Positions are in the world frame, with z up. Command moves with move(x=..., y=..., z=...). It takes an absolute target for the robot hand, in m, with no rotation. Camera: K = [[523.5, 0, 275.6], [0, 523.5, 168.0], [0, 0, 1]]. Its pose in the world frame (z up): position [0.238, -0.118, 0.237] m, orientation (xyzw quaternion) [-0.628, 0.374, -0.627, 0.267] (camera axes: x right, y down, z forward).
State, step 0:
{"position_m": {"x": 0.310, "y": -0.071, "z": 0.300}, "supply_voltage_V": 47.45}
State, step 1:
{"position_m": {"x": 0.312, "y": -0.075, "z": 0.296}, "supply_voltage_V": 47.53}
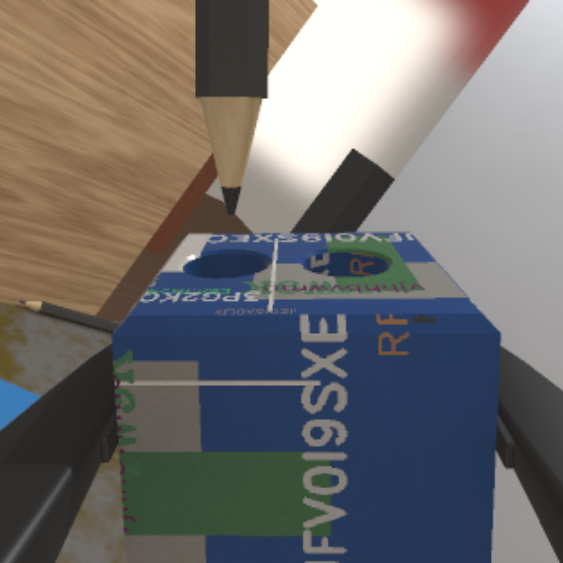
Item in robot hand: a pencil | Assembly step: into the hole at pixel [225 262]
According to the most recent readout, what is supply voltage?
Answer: 47.53 V
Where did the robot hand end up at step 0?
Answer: {"x": 0.310, "y": -0.071, "z": 0.300}
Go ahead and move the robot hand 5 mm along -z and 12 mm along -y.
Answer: move(x=0.312, y=-0.087, z=0.291)
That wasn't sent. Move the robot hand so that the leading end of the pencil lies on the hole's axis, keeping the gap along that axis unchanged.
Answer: move(x=0.339, y=-0.073, z=0.295)
